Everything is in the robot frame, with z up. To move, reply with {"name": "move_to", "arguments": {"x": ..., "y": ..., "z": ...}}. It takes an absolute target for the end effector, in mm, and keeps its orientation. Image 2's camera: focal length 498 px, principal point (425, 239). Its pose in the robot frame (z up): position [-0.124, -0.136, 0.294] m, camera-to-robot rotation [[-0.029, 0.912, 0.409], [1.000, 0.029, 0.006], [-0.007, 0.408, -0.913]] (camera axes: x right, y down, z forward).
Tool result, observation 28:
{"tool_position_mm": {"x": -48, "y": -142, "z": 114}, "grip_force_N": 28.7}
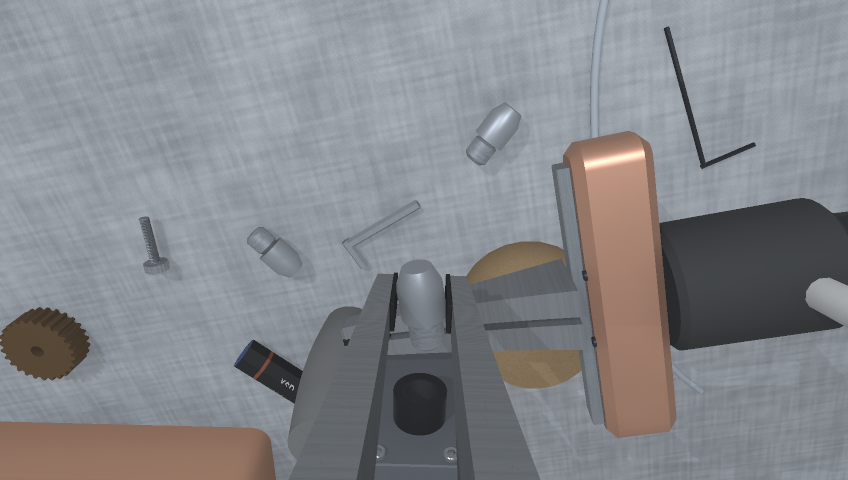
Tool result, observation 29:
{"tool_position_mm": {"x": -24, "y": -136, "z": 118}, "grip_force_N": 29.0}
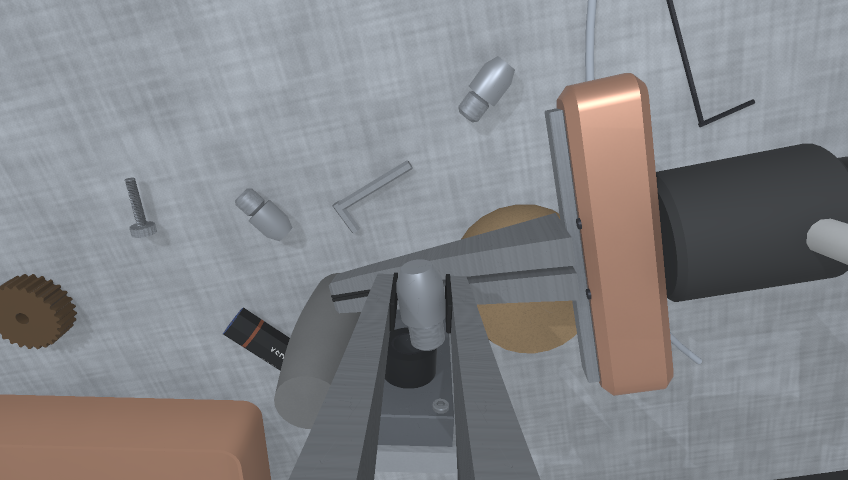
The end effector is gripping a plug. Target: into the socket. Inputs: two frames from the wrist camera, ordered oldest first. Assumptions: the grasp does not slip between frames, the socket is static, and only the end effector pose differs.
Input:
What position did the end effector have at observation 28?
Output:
{"x": -48, "y": -142, "z": 114}
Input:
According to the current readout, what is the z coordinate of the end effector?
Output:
118
